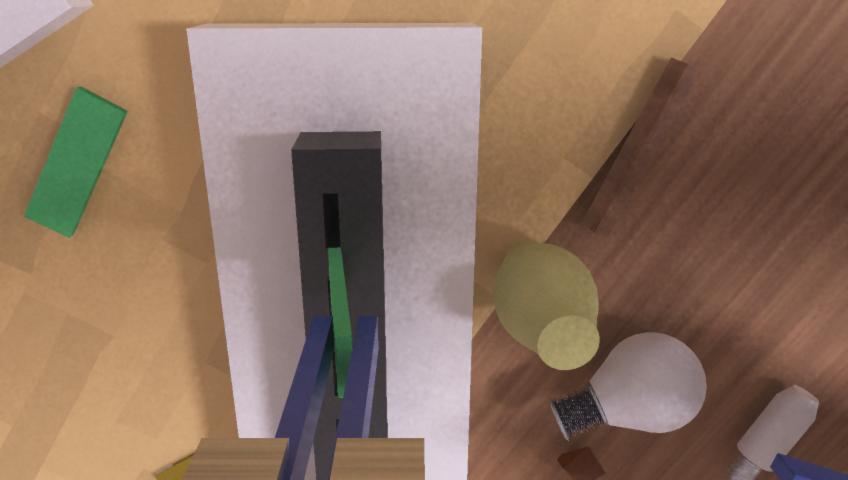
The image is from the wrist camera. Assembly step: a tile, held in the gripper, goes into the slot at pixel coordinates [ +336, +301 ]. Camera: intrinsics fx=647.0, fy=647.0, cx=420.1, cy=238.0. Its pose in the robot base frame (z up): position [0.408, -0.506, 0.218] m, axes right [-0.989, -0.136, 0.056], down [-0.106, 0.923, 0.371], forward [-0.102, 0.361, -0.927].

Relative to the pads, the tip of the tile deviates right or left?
left
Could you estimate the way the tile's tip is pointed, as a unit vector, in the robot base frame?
[0.10, 0.02, -0.99]
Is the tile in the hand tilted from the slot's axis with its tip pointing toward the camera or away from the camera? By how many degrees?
away, 1 degree
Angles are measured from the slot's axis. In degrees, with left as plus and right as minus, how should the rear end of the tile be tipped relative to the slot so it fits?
+6°
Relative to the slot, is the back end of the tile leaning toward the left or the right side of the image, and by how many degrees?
Toward the right side, 6 degrees
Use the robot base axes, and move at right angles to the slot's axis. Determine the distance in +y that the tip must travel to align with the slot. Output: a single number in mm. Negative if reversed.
10.0
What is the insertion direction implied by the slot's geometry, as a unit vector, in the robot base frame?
[0.00, 0.00, -1.00]
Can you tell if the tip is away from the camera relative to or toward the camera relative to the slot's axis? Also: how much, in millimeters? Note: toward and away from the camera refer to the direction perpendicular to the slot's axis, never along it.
toward, 10.0 mm
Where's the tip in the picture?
[335, 272]
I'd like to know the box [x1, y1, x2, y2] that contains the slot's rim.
[327, 275, 344, 325]
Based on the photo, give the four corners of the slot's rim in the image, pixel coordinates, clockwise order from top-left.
[327, 276], [342, 275], [344, 325], [330, 325]
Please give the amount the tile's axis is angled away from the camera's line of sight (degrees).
25 degrees
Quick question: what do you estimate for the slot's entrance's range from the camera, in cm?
19.6 cm
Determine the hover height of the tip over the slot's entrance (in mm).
1.7 mm
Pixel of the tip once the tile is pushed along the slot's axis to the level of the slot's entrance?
[336, 270]
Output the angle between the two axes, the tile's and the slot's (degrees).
6 degrees
